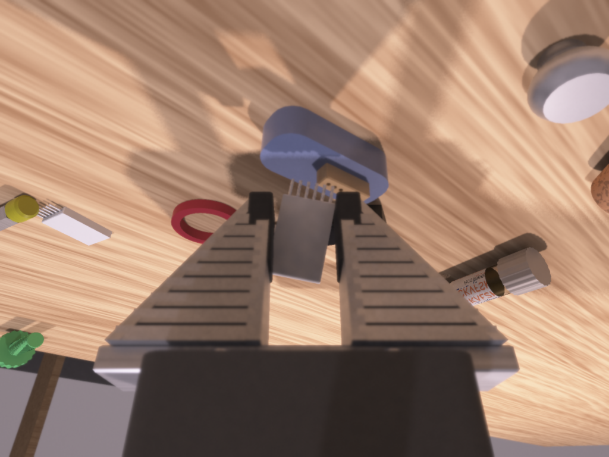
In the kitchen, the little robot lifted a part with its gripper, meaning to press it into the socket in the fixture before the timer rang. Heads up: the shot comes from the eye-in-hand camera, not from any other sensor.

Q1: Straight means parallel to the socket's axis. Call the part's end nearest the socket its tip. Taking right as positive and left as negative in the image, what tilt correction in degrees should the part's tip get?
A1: -10.8°
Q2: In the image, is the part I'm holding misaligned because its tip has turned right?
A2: Yes
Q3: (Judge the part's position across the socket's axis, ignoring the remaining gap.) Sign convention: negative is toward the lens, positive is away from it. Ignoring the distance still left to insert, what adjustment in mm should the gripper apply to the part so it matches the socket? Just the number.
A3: 8
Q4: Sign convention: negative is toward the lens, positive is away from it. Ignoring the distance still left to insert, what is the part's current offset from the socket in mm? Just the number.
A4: -8
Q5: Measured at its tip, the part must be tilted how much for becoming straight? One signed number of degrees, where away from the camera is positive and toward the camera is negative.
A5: +18.4°
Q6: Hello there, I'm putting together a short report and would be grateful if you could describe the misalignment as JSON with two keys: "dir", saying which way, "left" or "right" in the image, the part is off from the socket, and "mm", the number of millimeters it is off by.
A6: {"dir": "left", "mm": 10}
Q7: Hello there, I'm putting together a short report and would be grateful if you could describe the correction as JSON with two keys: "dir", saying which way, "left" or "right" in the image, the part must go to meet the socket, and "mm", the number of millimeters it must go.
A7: {"dir": "right", "mm": 10}
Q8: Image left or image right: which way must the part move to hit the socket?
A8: Image right
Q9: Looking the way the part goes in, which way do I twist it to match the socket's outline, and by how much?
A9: Clockwise, 34.3°
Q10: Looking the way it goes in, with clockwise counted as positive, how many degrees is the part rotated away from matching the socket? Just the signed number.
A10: -34.3
